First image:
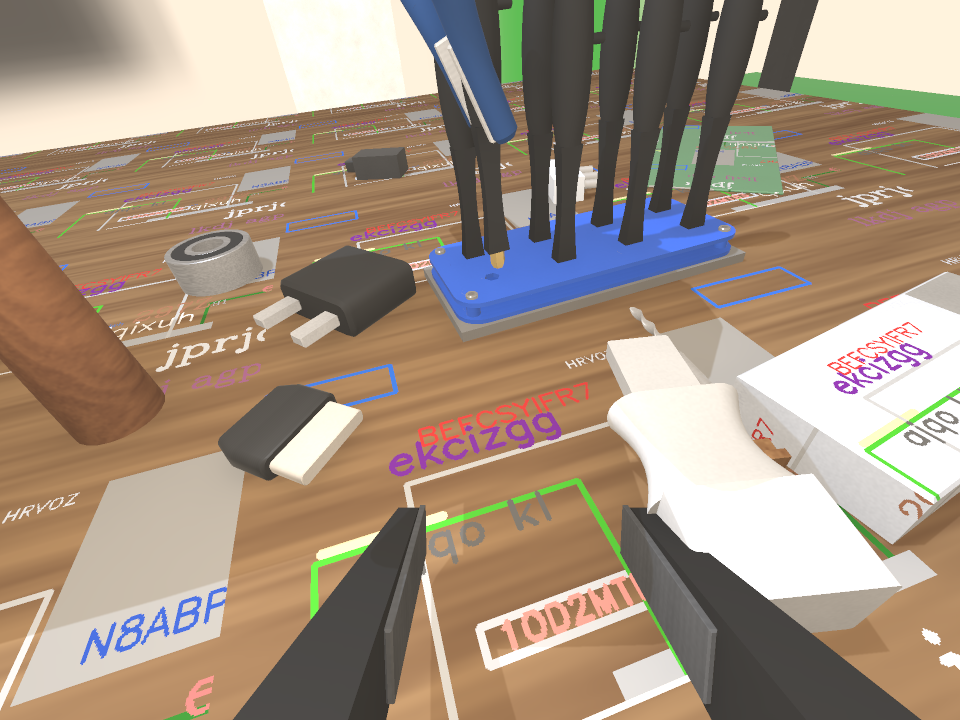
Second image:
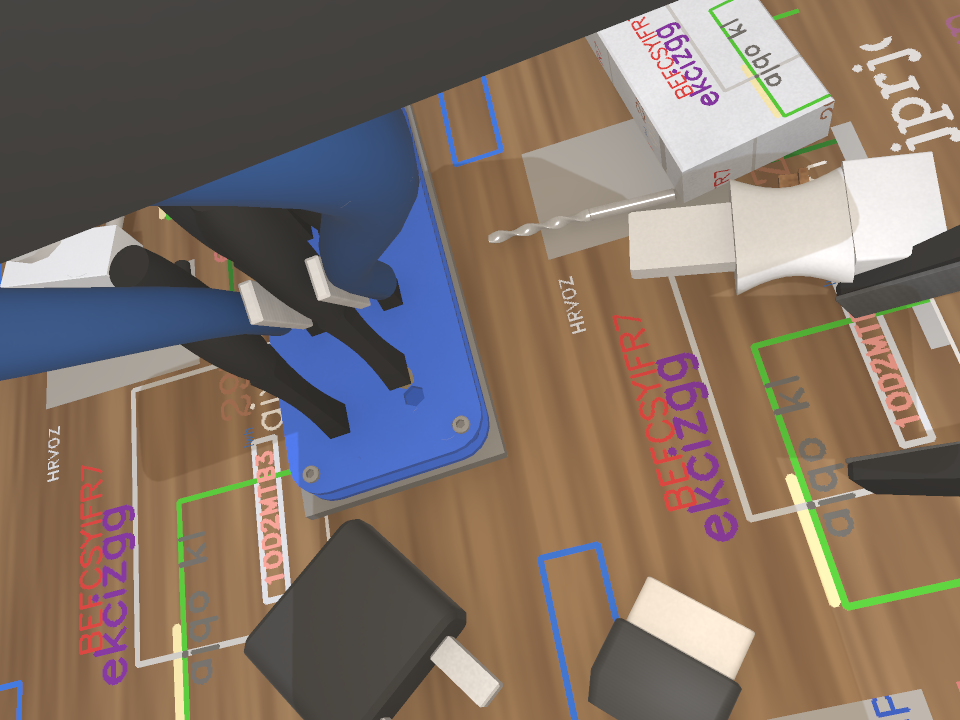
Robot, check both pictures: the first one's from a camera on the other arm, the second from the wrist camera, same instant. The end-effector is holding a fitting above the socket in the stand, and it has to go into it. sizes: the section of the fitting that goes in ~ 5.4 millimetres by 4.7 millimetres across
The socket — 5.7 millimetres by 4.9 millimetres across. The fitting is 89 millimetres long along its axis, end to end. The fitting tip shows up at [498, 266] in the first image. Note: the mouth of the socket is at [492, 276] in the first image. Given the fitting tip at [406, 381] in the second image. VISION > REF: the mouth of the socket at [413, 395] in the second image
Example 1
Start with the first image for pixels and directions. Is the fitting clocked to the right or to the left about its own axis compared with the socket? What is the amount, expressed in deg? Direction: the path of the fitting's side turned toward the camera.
0°

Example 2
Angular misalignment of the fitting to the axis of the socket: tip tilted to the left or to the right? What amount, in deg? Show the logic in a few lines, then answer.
Tip at [498, 266]
30 mm back along its center line: [490, 180]
If it were straight, that would be at [492, 180]
The difference has a component of 2.4 px to the left
At about 3.17 px/mm, that's 2.4 / 3.17 = 0.8 mm
Its back end leans asin(0.8 / 30) = 2° that way, so its tip points to the right
Final answer: right, 2°

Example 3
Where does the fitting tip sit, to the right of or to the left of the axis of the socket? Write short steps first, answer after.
Tip at [498, 266], socket at [492, 276]
Gap along the axis ≈ 3.3 mm
Pushed straight in, it lands at [498, 274]
Its miss has a component of 7.0 px to the right
Scale that way ≈ 2.75 px/mm
Offset = 7.0 / 2.75 = 2.5 mm
Final answer: right

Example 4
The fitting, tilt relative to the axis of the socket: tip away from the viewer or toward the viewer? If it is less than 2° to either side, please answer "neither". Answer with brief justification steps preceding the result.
If it were straight, the fitting would be seen about 63° from end-on
It's seen about 62° from end-on
Its back end leans 63 - 62 = 1° toward the viewer, so its tip points away from the viewer
Final answer: neither

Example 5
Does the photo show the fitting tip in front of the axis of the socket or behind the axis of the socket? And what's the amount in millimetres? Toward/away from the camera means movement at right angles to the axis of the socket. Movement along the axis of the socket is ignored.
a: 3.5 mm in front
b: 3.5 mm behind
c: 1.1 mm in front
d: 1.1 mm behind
d

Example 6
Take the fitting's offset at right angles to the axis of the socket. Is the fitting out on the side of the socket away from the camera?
Yes
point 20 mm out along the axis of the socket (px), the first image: [488, 223]
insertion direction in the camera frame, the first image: [0.08, 0.77, 0.63]
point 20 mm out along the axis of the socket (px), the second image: [385, 366]
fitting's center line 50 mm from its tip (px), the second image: [319, 297]
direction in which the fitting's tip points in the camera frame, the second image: [0.25, 0.34, 0.91]
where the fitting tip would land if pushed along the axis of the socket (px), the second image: [410, 386]

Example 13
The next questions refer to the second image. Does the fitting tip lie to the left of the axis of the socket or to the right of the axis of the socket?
left

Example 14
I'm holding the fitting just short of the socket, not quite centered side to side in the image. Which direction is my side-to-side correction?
Rightward.
